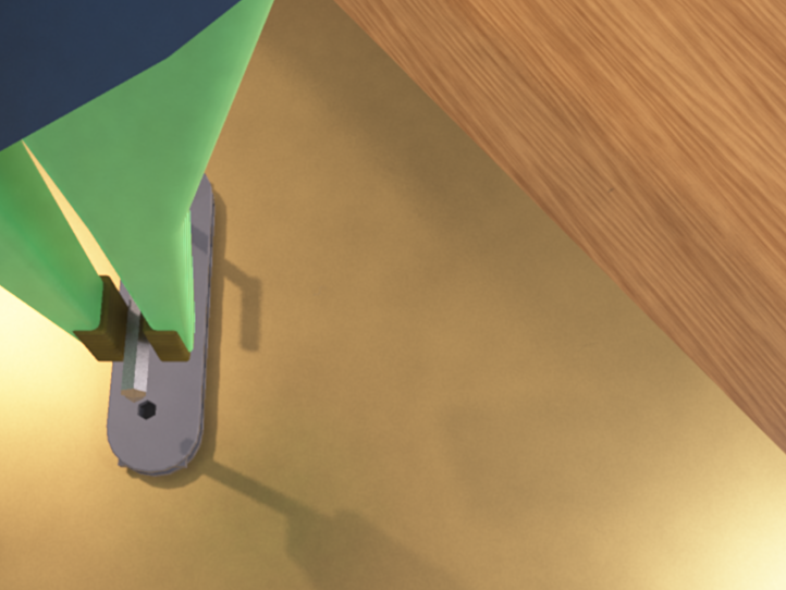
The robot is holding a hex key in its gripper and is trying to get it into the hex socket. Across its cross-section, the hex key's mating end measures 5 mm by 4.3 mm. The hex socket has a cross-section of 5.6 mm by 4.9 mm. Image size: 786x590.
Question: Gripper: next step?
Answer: Swing the hex key's tail end 13° left and 5° down in the image, pivoting on its tip. Shift the hex key 1.2 mm left and 1.1 mm up in the image. Then guide it straight in.
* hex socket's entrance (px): (146, 409)
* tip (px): (134, 393)
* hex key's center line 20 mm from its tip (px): (136, 363)
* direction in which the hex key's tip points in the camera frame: [-0.22, 0.39, 0.89]
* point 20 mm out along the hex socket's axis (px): (130, 390)
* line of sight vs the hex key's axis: 19°
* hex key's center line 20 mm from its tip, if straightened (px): (115, 369)
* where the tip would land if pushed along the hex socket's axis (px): (151, 413)
